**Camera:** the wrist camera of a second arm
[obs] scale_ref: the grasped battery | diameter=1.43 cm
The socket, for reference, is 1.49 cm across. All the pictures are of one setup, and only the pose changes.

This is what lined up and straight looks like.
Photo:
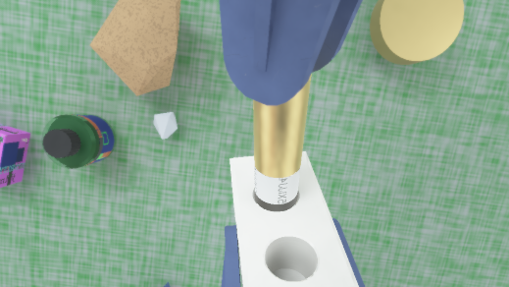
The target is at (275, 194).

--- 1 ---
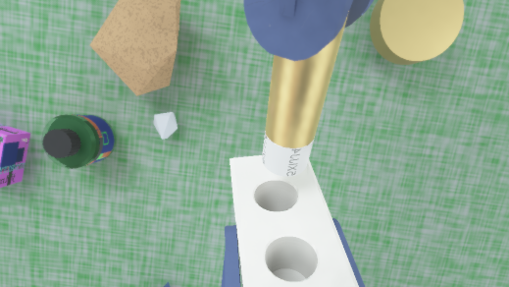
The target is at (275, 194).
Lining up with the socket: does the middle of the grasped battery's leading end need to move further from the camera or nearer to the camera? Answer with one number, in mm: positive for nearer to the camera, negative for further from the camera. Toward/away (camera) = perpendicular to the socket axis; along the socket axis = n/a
2.5

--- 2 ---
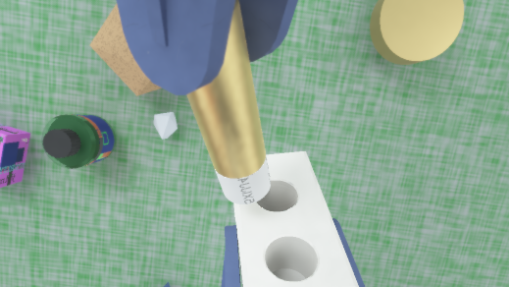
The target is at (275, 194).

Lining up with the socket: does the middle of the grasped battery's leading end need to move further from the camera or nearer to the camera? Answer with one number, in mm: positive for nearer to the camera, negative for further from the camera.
-9.0

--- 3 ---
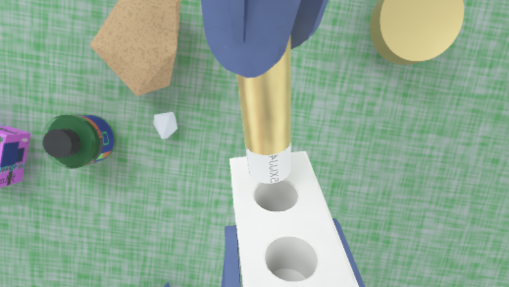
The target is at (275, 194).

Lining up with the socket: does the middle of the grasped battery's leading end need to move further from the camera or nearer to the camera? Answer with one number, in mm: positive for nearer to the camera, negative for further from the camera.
5.3
